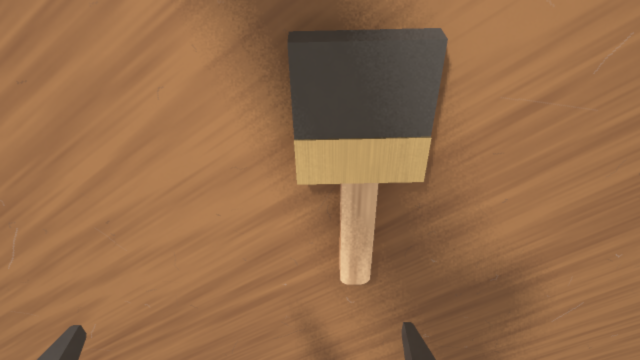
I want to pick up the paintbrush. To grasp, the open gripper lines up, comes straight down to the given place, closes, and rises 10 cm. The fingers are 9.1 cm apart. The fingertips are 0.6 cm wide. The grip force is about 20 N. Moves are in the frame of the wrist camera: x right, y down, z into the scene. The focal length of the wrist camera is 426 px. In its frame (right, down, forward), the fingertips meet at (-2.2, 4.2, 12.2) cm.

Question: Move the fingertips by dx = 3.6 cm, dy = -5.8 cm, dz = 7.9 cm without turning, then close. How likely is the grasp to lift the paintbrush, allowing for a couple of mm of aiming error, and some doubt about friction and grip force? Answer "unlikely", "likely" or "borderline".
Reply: likely

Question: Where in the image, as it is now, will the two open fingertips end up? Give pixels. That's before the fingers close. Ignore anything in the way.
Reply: (253, 147) and (446, 146)
